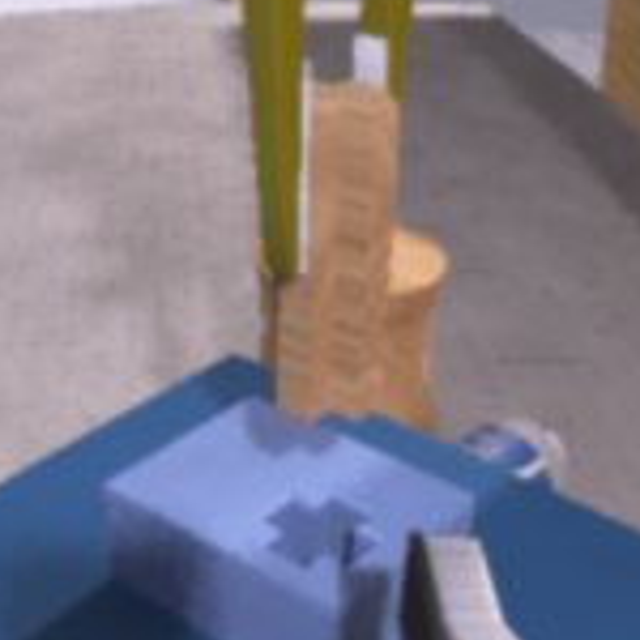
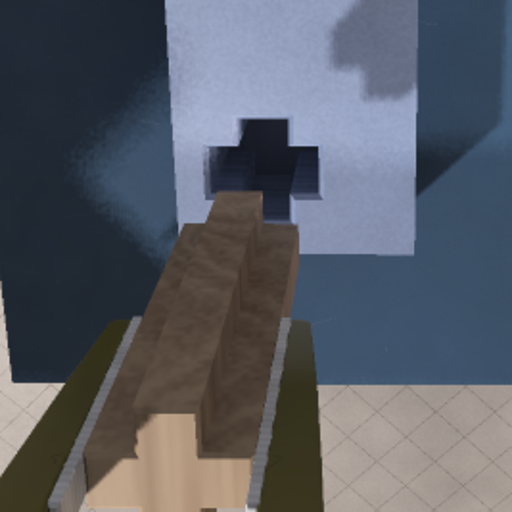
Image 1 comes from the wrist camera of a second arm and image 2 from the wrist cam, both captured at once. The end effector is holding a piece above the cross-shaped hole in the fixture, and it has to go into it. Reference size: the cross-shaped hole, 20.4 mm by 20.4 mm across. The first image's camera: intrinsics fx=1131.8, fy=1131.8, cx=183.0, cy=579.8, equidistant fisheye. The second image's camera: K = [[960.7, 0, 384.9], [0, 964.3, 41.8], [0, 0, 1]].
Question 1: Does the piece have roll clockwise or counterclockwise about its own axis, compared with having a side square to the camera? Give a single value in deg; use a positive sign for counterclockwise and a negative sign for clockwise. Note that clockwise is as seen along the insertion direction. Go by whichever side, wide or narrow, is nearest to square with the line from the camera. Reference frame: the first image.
-35.9
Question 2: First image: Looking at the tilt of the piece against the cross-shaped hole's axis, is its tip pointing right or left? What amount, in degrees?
0.0 degrees
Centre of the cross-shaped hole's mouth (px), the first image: (319, 526)
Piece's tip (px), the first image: (325, 397)
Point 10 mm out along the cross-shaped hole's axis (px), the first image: (321, 482)
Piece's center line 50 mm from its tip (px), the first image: (336, 112)
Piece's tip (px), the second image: (242, 242)
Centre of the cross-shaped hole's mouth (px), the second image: (263, 172)
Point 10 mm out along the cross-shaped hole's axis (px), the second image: (256, 195)
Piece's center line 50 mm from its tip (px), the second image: (176, 462)
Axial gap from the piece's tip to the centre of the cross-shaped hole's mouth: 27.5 mm
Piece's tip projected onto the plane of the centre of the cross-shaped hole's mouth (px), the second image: (263, 172)
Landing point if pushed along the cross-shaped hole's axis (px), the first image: (319, 526)
